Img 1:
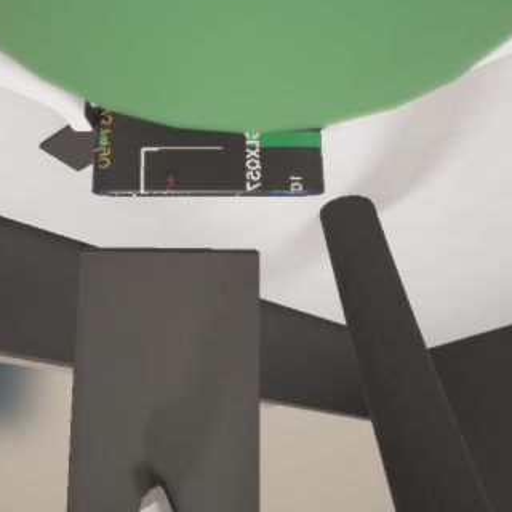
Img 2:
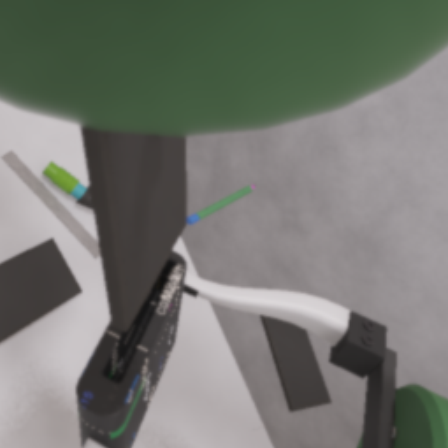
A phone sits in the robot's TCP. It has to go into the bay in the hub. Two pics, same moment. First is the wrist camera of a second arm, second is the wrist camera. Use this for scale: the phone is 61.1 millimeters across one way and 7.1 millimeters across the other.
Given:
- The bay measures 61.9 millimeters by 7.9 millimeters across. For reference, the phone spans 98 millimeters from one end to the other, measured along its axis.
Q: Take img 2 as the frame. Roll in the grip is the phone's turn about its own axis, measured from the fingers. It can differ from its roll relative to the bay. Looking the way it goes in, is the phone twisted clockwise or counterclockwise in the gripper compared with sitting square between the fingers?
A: It's twisted clockwise in the gripper.
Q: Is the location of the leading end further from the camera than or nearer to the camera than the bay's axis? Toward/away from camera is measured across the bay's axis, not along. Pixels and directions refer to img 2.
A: further
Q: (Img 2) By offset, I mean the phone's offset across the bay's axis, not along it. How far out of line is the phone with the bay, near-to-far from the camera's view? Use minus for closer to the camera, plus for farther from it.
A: +8.5 mm
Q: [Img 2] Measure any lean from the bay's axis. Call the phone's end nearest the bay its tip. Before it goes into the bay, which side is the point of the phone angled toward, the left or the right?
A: It's angled toward the right.
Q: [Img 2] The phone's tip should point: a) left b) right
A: a
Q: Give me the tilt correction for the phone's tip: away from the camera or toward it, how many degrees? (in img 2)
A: Away from the camera, 3°
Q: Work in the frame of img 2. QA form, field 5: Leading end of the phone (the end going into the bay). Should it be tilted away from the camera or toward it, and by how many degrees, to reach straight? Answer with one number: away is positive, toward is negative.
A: 3°
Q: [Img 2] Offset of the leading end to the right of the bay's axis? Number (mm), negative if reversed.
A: 2.8
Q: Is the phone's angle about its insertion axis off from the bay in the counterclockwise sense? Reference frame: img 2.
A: No.
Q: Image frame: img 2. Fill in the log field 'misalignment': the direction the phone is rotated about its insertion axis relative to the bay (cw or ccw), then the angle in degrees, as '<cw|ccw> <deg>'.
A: cw 2
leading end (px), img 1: (170, 249)
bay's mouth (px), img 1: (196, 194)
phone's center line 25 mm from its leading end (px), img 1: (168, 325)
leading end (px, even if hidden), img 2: (152, 269)
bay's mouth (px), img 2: (142, 311)
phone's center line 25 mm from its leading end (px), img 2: (149, 227)
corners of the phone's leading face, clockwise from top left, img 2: (174, 219), (186, 223), (126, 331), (111, 325)
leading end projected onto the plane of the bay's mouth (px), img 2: (150, 294)
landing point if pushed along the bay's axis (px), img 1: (170, 194)
